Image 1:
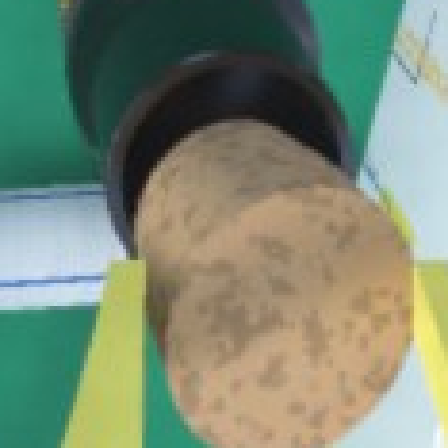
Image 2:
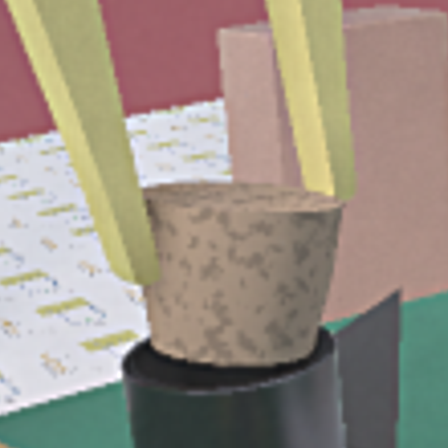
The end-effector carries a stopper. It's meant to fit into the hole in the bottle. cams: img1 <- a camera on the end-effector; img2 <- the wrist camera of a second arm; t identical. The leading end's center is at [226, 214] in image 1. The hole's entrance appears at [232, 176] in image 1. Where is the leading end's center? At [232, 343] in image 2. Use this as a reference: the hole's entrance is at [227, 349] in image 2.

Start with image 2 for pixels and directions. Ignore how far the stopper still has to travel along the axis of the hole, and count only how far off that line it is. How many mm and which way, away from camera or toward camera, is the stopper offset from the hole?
4.1 mm toward the camera.
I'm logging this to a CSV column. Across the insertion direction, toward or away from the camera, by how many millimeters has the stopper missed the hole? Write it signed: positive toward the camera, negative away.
4.1
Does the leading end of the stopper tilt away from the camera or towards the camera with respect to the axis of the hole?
towards
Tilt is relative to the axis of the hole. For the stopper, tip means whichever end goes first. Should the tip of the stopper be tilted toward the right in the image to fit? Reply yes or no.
yes
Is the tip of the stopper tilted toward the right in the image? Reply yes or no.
no
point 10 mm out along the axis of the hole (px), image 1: [246, 216]
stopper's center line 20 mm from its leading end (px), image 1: [283, 302]
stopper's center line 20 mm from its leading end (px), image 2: [238, 221]
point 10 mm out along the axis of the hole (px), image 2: [221, 292]
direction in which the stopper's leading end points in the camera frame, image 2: [-0.08, 0.94, 0.32]
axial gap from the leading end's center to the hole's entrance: 2.5 mm
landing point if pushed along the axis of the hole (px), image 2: [233, 357]
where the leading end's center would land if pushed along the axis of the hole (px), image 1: [223, 204]
